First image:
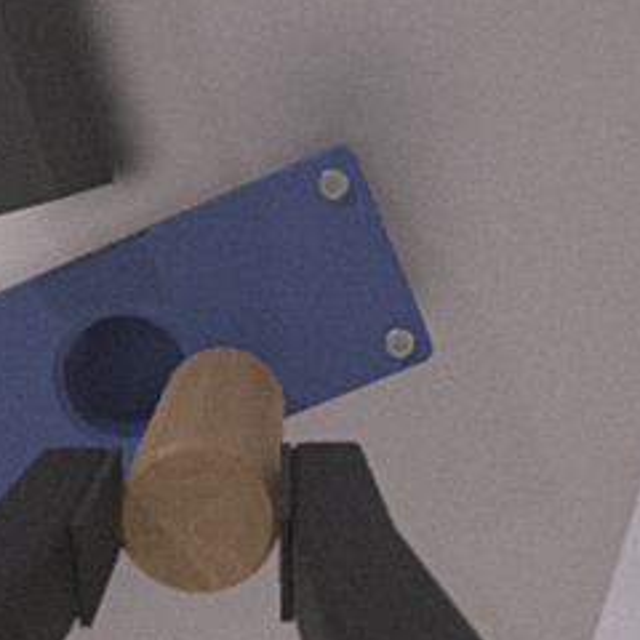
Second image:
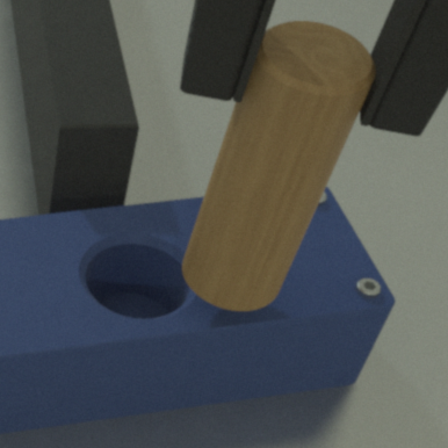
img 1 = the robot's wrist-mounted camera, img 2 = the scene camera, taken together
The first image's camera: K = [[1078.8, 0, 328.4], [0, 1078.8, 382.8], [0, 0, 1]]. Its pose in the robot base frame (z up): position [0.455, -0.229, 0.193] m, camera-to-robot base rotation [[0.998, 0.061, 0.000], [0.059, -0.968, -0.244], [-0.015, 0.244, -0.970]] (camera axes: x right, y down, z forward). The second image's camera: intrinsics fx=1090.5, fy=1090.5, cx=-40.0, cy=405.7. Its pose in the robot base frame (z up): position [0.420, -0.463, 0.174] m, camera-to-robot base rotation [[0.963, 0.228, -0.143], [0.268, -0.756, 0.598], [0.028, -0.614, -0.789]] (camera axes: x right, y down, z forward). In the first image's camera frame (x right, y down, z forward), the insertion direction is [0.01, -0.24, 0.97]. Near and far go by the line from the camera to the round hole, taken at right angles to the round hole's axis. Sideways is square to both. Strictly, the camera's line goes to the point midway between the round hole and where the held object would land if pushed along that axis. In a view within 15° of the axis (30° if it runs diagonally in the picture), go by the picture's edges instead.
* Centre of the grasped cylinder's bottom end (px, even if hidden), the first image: (224, 404)
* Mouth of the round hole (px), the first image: (124, 379)
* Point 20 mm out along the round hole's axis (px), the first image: (101, 408)
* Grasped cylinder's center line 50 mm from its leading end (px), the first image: (202, 500)
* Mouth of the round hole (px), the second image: (138, 274)
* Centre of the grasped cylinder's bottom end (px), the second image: (229, 277)
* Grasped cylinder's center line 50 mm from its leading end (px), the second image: (303, 88)
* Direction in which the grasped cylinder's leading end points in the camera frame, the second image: [-0.07, 0.60, 0.79]
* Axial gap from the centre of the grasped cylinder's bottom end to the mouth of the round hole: 6.7 mm
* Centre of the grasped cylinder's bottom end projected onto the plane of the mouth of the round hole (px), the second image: (223, 298)
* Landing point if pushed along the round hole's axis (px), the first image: (228, 395)

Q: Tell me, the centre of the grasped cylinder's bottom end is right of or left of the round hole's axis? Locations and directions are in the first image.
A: Right

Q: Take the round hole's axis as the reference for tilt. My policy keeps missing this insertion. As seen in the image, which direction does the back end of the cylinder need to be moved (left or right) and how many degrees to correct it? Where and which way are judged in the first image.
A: Left, 2 degrees

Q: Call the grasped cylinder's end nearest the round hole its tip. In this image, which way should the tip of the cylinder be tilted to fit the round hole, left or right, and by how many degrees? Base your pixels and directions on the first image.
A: Right, 2 degrees

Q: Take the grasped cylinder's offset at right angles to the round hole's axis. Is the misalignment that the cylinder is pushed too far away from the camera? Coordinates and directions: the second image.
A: No

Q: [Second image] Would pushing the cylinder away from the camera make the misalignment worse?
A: No
